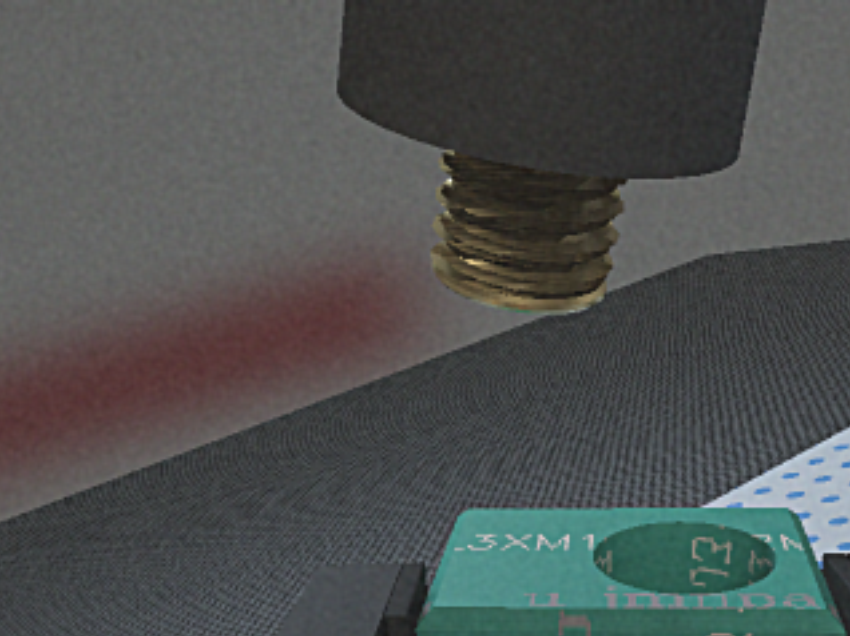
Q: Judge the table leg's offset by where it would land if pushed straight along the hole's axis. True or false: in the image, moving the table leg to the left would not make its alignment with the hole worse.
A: False

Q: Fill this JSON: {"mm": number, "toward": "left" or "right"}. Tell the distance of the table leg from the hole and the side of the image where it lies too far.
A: {"mm": 14.9, "toward": "left"}

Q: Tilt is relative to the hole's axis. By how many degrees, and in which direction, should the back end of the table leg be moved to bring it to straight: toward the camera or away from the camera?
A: 10°, away from the camera

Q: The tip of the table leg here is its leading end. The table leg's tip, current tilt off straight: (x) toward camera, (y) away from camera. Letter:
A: y

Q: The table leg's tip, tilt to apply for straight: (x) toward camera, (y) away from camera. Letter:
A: x

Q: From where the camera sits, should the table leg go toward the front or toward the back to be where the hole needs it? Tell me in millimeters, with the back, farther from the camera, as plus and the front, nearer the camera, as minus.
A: -4.4 mm

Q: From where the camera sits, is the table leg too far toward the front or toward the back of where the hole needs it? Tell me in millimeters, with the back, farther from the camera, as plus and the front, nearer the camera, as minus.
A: +4.4 mm

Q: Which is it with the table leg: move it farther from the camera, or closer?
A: Move it closer to the camera, 4.4 mm.

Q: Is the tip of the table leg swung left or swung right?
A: It's swung left.

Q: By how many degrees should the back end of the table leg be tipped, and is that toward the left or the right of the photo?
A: 11°, toward the left.
